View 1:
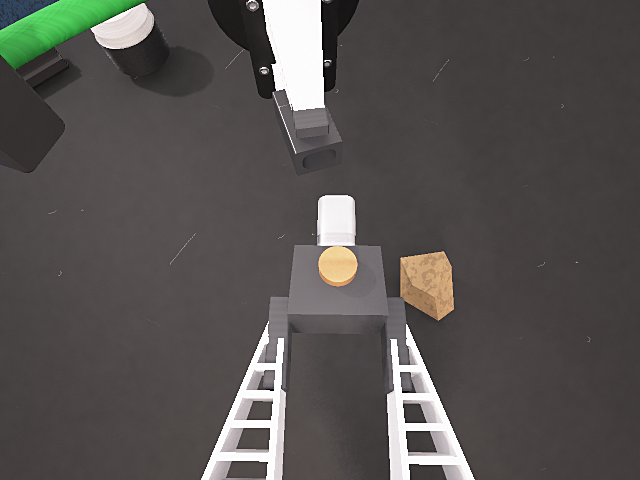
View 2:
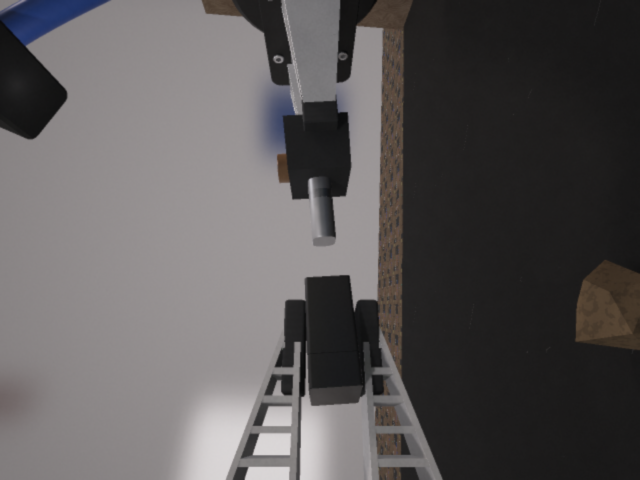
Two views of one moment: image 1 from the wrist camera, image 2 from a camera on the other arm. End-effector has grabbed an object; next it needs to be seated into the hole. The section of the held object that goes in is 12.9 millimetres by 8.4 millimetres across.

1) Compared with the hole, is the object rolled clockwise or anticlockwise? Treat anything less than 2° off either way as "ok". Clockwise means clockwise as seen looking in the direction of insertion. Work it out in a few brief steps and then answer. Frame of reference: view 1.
Across its tip, its midline runs from (319, 201) to (353, 201)
Matched to the hole, that would run from (319, 201) to (353, 201)
So it's rolled about 0°
Final answer: ok
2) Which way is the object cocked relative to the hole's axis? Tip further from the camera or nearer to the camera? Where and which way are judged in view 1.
Further
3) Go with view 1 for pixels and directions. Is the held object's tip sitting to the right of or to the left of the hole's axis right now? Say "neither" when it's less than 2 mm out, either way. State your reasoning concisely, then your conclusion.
Tip at (336, 201), hole at (319, 159)
Gap along the axis ≈ 19.4 mm
Pushed straight in, it lands at (319, 159)
Its miss has a component of 0.2 px to the left
Scale that way ≈ 2.67 px/mm
Offset = 0.2 / 2.67 = 0.1 mm
Final answer: neither
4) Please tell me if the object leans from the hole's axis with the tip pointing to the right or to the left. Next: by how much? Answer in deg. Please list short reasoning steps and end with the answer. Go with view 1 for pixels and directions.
Tip at (336, 201)
30 mm back along its center line: (336, 282)
If it were straight, that would be at (367, 278)
The difference has a component of 30.0 px to the left
At about 3.15 px/mm, that's 30.0 / 3.15 = 9.5 mm
Its tail end leans asin(9.5 / 30) = 18° that way, so its tip points to the right
Final answer: Right, 18°
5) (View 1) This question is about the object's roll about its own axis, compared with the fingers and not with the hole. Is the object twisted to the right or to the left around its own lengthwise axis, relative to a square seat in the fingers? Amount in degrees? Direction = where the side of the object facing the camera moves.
0°
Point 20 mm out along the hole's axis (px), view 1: (337, 202)
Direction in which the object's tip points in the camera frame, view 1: [0.02, -0.88, 0.47]
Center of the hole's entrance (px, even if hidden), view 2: (327, 290)
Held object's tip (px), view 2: (324, 241)
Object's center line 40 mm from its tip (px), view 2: (316, 142)
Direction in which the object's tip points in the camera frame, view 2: [0.07, 0.94, -0.32]
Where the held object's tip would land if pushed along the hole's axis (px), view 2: (327, 290)
